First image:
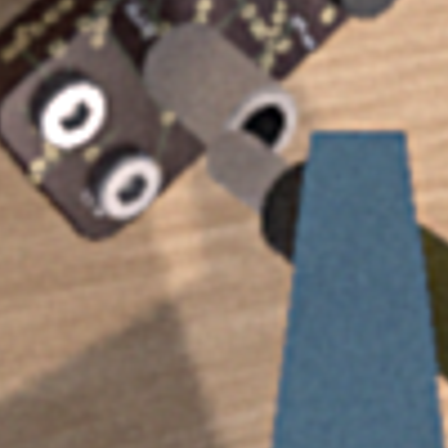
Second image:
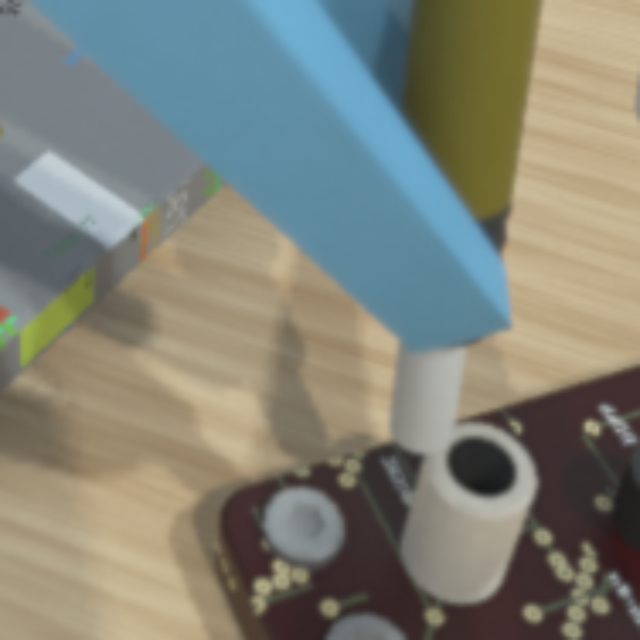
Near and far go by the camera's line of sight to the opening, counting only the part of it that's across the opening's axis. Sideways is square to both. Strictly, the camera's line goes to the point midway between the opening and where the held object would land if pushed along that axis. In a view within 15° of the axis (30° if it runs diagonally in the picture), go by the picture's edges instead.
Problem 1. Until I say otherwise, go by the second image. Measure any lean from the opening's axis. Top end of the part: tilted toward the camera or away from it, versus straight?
Away
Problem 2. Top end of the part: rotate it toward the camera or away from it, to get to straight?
Toward
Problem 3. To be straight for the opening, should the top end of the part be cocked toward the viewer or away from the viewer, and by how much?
Toward the viewer, 10°
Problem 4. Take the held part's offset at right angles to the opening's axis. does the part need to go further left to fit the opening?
no
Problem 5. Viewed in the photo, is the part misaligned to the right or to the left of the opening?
Left
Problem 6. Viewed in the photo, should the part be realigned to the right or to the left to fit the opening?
Right
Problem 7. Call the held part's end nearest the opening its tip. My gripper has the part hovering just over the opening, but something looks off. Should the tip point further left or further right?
Further left.
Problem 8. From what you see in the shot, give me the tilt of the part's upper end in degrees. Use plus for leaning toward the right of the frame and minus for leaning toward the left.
-6°
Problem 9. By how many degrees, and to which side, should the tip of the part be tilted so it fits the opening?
6° to the left
